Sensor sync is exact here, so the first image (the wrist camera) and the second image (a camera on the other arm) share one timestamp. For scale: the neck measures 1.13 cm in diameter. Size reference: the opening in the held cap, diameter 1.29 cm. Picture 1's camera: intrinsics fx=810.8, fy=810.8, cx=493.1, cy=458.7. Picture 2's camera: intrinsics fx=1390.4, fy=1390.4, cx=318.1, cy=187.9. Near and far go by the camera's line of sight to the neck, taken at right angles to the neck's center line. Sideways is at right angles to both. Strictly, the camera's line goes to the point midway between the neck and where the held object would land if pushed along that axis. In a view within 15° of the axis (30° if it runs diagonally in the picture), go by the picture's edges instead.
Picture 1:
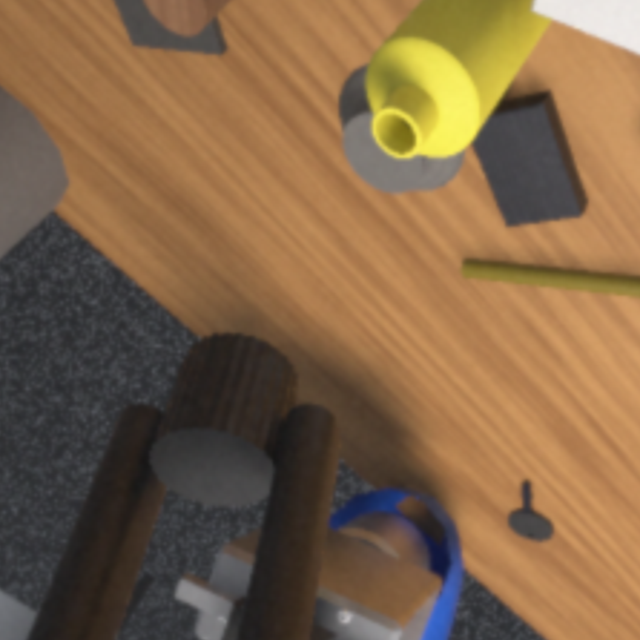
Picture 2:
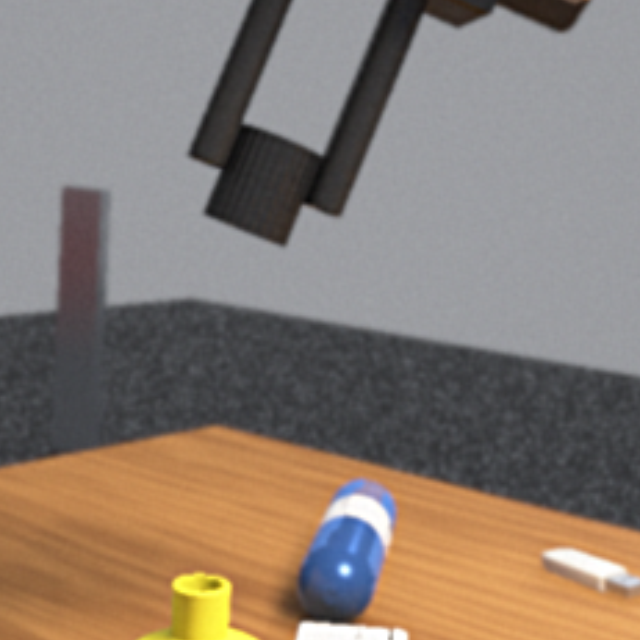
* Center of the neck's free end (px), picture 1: (396, 134)
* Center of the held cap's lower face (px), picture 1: (241, 375)
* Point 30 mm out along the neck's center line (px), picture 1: (331, 218)
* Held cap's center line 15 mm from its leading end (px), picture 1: (221, 445)
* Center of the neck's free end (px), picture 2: (201, 584)
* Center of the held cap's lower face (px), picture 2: (243, 231)
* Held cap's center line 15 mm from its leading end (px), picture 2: (272, 161)
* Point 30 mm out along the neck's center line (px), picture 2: (208, 436)
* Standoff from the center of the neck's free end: 71.2 mm
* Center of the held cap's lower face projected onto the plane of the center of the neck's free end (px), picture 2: (226, 584)
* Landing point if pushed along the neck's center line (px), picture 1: (417, 137)

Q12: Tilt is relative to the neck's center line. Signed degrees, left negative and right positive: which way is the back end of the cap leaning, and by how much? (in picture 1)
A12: +14°

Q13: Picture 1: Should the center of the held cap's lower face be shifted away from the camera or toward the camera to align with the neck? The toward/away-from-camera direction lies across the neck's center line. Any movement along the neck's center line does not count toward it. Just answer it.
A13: Away

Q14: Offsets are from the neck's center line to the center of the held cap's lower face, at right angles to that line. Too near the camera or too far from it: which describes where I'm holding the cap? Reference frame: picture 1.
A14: Too near the camera.

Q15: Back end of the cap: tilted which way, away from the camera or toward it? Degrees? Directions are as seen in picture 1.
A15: Toward the camera, 15°

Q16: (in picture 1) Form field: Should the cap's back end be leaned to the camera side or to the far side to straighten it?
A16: The back end should be leaned 15° to the far side.

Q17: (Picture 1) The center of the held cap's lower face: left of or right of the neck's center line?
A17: Right
